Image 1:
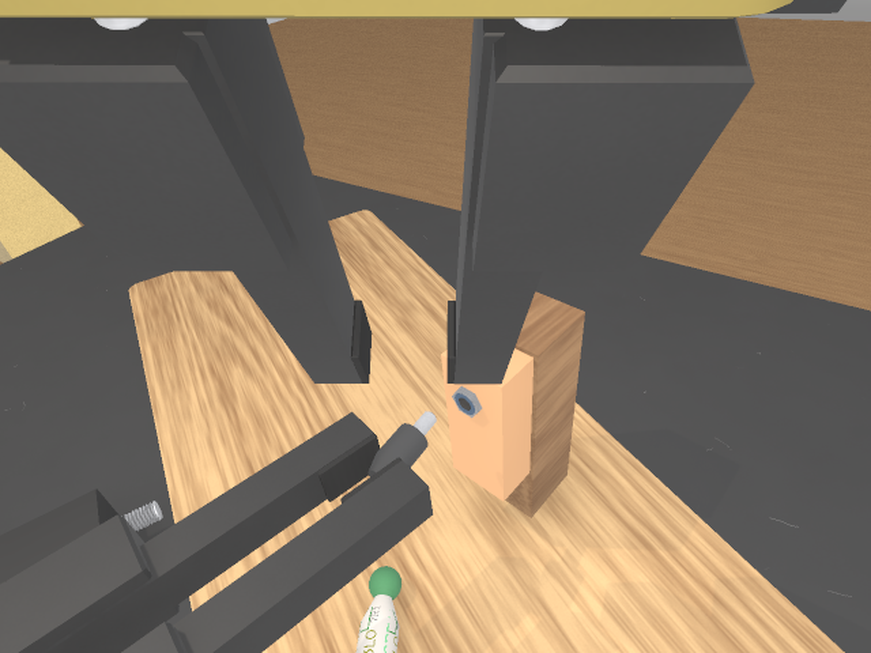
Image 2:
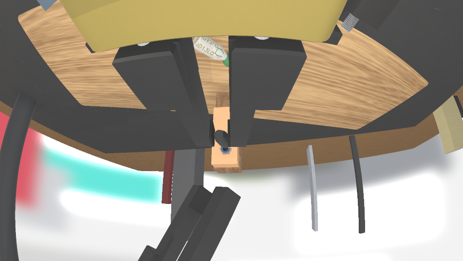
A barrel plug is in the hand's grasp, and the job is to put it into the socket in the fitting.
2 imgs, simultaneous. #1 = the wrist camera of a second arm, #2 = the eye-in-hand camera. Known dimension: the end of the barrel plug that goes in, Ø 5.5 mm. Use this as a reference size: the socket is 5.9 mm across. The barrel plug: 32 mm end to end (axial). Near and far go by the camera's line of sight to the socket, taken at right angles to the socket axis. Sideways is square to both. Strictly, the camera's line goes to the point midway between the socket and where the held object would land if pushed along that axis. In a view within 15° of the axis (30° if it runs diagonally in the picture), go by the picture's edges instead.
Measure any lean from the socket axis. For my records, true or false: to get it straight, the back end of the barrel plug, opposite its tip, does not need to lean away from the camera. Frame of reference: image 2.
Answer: True
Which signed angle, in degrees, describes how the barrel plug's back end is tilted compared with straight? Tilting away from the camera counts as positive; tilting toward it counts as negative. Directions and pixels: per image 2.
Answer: +4°
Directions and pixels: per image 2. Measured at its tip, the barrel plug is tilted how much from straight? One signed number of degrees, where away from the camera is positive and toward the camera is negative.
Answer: -4°
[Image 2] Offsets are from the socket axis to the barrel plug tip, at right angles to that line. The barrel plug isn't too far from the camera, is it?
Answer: No, it isn't.
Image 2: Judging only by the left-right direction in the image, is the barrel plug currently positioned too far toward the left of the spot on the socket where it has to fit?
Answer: No
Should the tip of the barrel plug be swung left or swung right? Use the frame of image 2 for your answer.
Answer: It should be swung left.
